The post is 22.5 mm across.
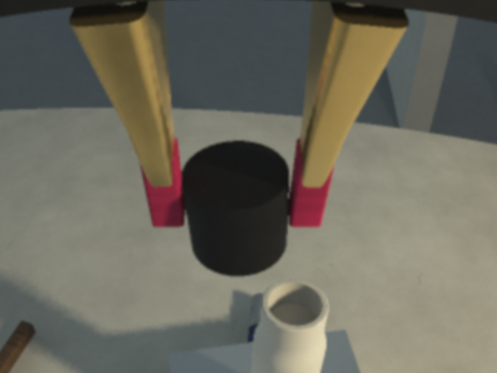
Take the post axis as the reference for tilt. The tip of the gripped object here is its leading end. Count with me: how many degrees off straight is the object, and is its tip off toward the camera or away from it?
3 degrees, away from the camera.
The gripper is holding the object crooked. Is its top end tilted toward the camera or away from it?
toward
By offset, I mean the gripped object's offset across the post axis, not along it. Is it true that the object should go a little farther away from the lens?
Yes
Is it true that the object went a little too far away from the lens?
No
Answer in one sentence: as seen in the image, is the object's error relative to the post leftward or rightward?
Its error is leftward.
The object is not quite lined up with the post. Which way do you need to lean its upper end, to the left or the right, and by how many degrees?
To the right, 3°
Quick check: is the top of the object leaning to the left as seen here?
Yes.
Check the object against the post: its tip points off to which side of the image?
Right
